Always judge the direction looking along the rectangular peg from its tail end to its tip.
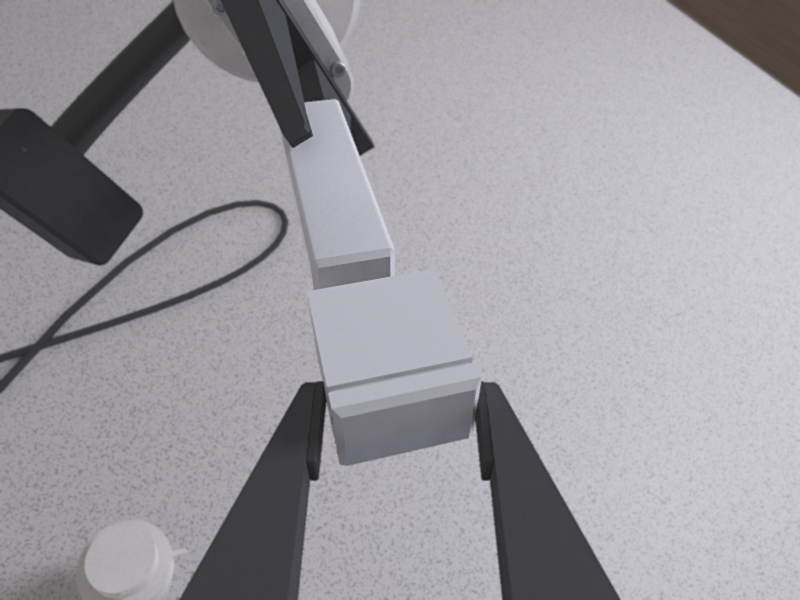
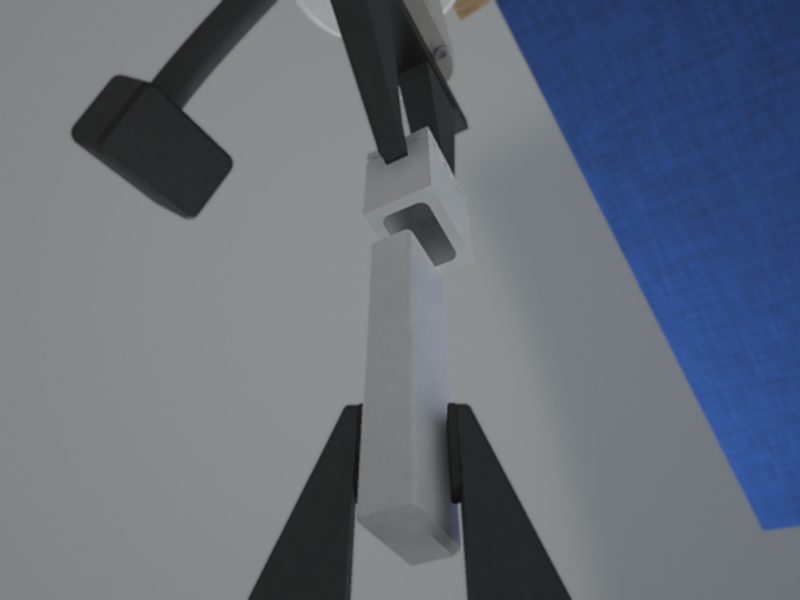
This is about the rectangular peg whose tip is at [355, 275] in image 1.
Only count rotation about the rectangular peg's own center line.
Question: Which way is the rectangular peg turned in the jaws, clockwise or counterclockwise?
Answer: counterclockwise
